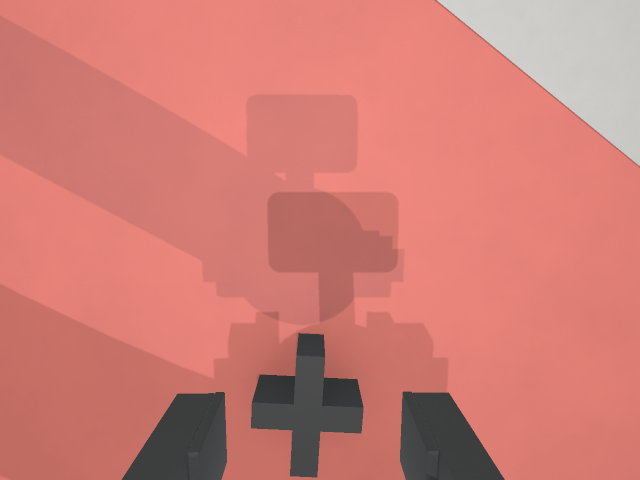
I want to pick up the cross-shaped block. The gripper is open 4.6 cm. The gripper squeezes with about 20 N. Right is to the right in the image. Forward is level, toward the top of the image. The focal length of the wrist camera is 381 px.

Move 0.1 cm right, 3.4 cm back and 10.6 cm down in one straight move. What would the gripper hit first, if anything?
Nothing
